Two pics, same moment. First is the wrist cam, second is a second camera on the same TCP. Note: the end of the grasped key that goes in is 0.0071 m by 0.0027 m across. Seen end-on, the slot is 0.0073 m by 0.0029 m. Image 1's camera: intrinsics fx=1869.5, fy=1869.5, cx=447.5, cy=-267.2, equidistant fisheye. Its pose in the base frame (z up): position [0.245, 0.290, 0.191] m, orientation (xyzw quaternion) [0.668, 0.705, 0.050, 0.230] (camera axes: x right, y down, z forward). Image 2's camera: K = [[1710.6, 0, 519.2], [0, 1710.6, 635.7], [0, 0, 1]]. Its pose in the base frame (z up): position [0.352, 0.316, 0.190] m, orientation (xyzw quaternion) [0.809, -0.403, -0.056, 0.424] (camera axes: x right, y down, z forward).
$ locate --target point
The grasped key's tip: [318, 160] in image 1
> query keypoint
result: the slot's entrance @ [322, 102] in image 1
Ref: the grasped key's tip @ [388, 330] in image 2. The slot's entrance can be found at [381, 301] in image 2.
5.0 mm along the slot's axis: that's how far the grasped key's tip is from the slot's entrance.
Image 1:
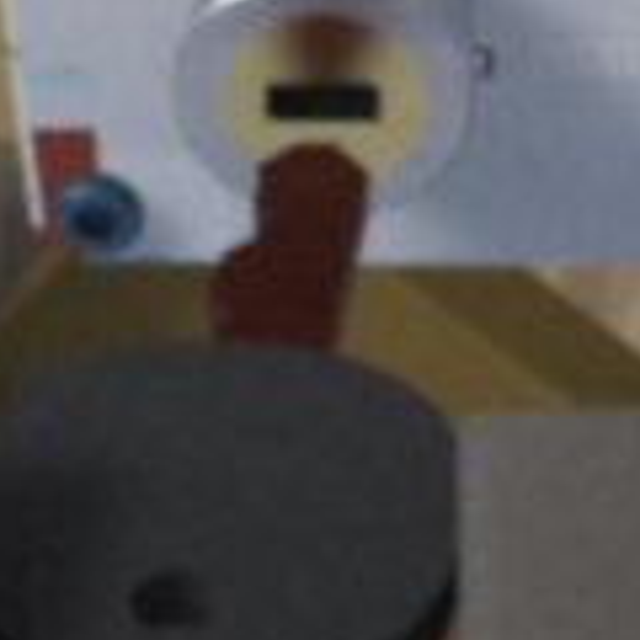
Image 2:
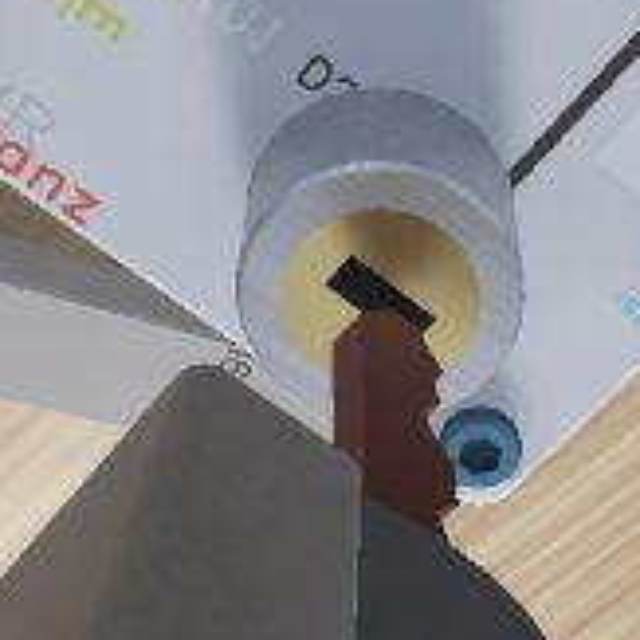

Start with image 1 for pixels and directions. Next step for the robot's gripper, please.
Tilt the grasped key's back end 6 degrees to the right and 3 degrees away from the viewer, pivoting on its tip. Shift the grasped key 0.8 mm toward the viewer. Then push it straight in.
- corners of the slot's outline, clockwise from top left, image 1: [262, 82], [381, 83], [381, 121], [265, 120]
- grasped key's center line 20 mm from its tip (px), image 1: [258, 366]
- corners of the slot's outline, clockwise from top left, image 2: [351, 253], [437, 318], [409, 348], [323, 284]
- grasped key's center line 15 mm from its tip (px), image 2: [397, 484]
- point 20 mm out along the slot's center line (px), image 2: [380, 469]
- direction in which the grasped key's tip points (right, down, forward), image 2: [-0.09, -0.71, 0.70]
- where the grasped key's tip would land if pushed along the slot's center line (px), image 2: [388, 293]
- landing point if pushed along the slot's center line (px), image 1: [323, 112]

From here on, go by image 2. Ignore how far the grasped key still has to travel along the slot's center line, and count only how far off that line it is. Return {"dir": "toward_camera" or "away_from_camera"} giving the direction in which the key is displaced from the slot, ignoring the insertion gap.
{"dir": "toward_camera"}

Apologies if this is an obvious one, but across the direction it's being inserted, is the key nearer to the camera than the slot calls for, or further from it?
nearer
